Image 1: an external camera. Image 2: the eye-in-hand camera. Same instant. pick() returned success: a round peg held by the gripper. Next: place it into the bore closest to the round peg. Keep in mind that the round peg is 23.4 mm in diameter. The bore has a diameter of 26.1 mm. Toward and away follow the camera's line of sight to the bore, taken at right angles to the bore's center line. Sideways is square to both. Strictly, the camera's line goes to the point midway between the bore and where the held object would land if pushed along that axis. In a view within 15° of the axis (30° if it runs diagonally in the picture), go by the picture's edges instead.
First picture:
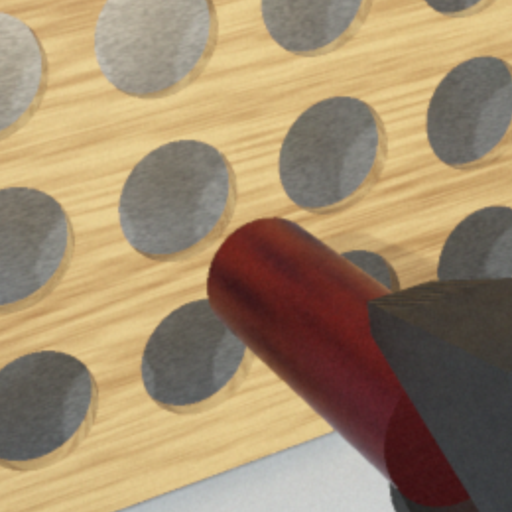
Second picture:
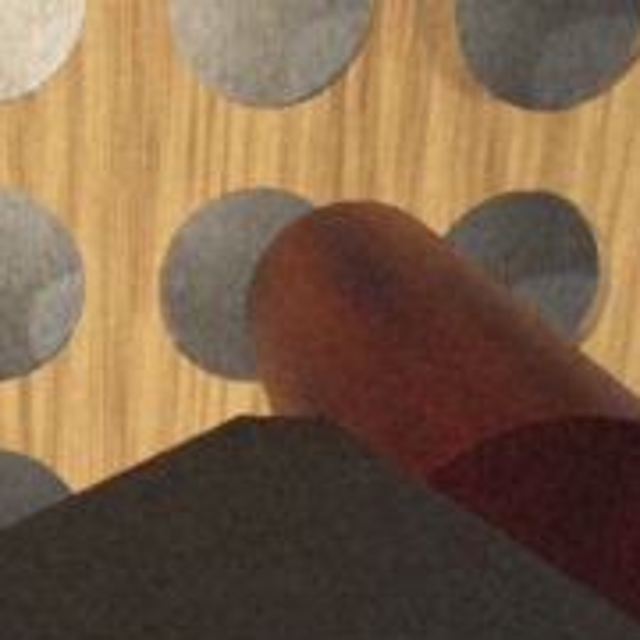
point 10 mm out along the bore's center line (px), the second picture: (267, 304)
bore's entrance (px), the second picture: (254, 288)
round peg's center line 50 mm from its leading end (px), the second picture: (471, 484)
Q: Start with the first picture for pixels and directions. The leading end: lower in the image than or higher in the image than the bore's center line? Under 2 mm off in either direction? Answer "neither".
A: neither
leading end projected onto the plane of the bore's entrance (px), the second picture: (298, 258)
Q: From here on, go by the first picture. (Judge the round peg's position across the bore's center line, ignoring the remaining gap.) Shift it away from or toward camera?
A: Toward
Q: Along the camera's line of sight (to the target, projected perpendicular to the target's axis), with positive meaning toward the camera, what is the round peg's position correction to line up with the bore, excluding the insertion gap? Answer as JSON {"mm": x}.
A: {"mm": 6.8}
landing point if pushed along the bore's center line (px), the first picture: (200, 220)
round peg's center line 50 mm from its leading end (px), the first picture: (393, 383)
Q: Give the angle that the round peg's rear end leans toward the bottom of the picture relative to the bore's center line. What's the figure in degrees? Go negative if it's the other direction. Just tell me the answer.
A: -1
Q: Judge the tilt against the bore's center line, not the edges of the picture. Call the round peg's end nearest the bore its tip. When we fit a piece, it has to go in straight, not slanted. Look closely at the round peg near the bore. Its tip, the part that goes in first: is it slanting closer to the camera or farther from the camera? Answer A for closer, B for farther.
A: B
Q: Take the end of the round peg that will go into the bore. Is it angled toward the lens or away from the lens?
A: Away from the lens
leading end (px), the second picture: (350, 309)
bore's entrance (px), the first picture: (179, 201)
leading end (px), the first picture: (264, 277)
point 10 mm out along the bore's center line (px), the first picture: (199, 218)
